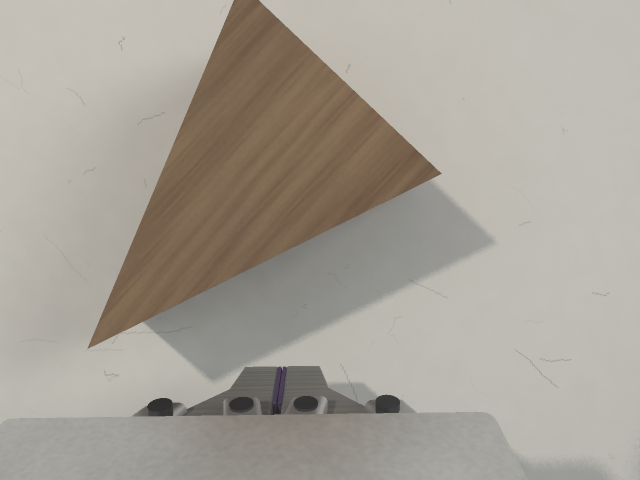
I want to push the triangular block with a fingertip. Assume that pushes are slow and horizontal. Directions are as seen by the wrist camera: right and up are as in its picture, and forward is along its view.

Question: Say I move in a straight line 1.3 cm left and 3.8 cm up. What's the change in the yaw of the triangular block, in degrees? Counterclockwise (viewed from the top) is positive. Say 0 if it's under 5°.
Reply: -27

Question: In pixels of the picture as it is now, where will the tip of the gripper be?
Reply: [225, 218]
